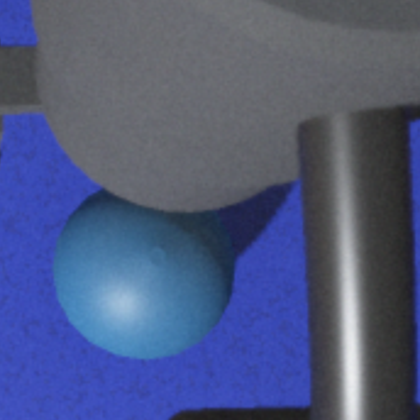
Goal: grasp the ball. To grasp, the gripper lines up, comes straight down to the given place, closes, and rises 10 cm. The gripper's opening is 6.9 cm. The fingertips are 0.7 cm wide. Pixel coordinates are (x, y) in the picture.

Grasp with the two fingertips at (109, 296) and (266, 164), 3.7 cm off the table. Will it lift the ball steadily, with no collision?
No.
